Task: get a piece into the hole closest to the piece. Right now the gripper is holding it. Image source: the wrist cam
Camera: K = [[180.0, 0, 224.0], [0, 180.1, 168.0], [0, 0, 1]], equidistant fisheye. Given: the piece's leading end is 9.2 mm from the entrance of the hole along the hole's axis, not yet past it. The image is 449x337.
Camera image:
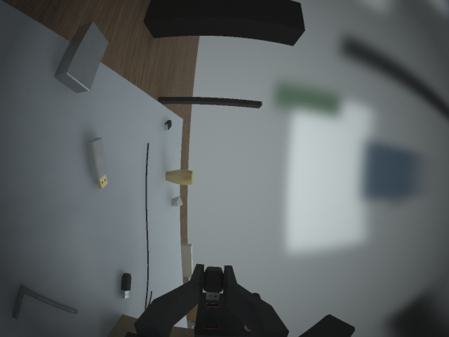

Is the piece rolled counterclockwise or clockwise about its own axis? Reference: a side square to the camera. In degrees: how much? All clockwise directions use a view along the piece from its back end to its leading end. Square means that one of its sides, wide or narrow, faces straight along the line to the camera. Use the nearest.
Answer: Can't tell exactly from this view: somewhere between 14° clockwise and 17° counterclockwise. I'd look again from closer, or from another side.
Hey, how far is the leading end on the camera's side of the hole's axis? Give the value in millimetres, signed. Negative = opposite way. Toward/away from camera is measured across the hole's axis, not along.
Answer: 0
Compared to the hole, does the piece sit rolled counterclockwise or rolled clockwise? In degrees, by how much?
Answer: Unclear from this view: probably between 5° clockwise and 26° counterclockwise. A closer look or another angle would help.
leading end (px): (212, 298)
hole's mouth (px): (212, 305)
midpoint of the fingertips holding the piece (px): (213, 275)
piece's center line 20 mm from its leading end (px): (213, 283)
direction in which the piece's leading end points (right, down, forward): [-0.06, 1.00, -0.03]
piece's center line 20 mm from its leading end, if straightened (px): (213, 283)
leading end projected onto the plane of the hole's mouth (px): (212, 305)
